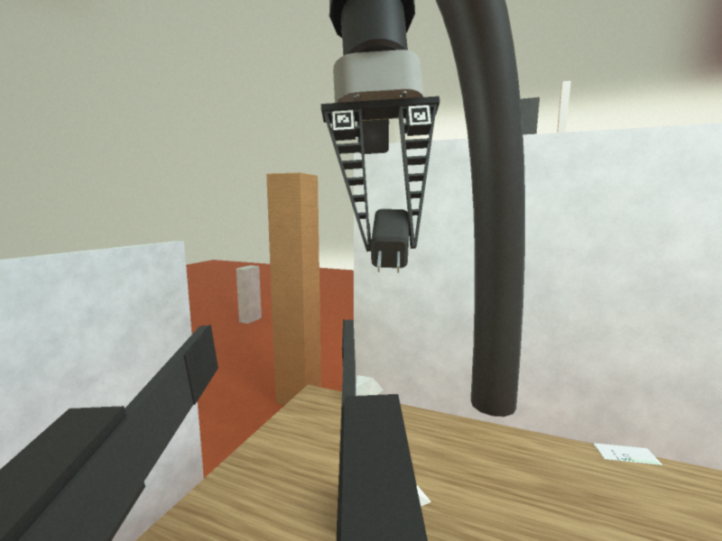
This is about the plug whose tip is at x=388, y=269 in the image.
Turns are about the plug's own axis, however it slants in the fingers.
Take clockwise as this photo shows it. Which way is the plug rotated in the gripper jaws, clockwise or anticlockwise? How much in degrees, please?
1° clockwise
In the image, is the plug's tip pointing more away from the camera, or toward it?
toward
